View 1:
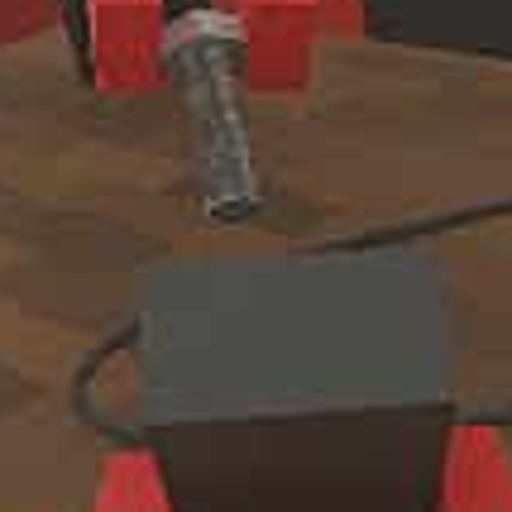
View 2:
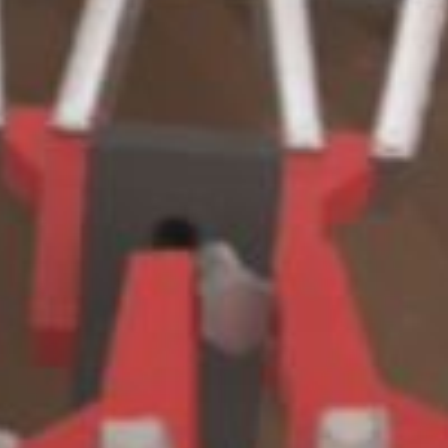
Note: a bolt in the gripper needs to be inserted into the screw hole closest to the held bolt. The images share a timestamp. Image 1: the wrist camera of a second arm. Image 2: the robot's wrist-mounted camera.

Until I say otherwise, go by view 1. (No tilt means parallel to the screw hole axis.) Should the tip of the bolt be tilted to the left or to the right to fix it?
The tip should be tilted to the left.

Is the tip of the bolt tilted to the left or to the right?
The tip is tilted to the right.

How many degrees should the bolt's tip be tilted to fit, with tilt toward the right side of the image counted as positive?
-6°

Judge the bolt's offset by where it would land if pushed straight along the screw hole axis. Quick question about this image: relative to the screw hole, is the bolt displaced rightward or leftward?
It's displaced leftward.

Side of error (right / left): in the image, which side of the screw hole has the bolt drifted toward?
Left

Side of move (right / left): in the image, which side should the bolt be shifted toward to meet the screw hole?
Right
